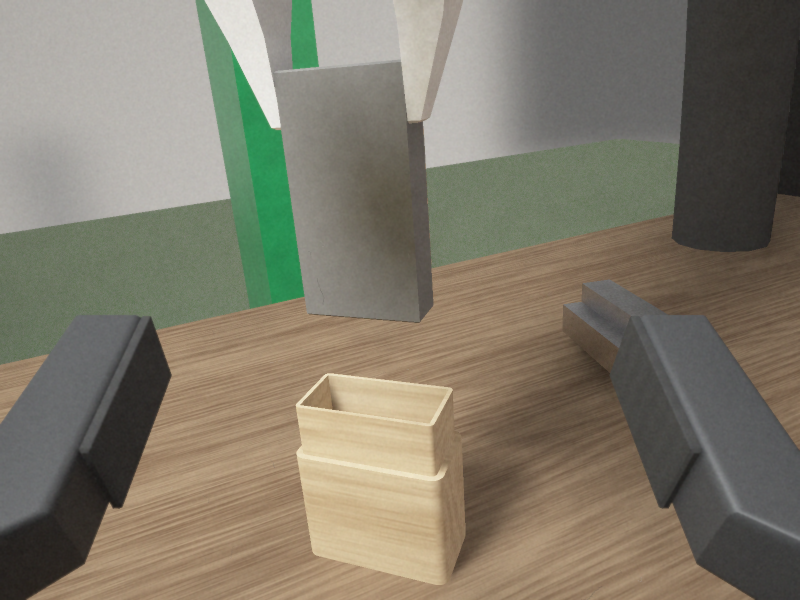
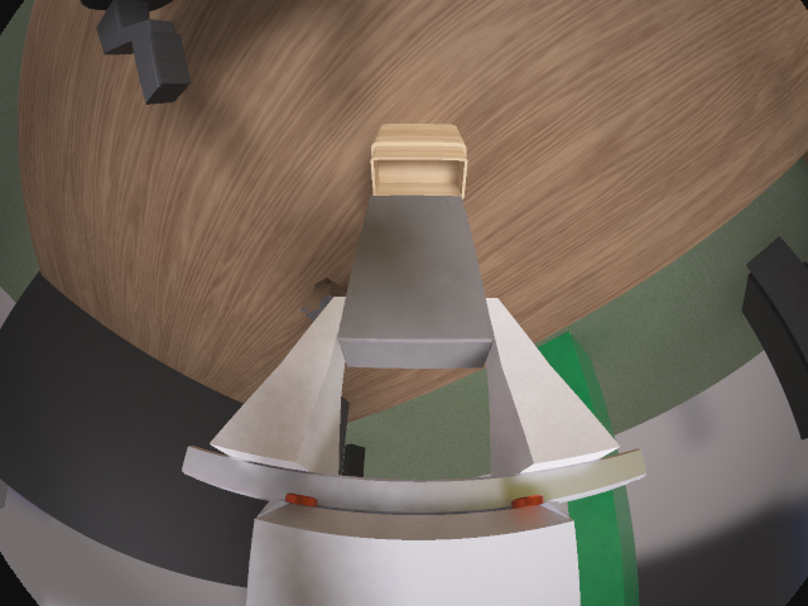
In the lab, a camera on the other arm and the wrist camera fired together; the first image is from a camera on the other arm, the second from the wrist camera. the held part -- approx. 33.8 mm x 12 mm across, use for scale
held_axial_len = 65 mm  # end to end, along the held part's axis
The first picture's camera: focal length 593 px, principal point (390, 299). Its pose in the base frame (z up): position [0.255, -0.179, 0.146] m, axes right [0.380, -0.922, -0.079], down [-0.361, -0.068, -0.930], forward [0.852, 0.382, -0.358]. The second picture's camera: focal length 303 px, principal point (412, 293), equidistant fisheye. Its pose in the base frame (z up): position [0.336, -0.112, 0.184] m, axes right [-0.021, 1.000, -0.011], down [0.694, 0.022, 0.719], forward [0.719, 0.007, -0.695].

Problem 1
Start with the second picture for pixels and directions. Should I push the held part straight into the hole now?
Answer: Yes. It's lined up and straight, so push it straight in.
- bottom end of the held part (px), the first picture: (370, 311)
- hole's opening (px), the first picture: (374, 397)
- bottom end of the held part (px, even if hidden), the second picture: (416, 208)
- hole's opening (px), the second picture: (419, 178)
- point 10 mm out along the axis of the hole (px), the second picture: (419, 187)
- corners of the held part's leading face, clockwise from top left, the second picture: (372, 196), (459, 196), (457, 221), (374, 220)
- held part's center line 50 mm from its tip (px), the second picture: (415, 307)
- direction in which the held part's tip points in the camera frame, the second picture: [0.01, -0.72, 0.69]
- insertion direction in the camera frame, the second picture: [0.01, -0.72, 0.69]
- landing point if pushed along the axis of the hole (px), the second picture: (416, 178)
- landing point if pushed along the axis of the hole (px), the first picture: (378, 397)
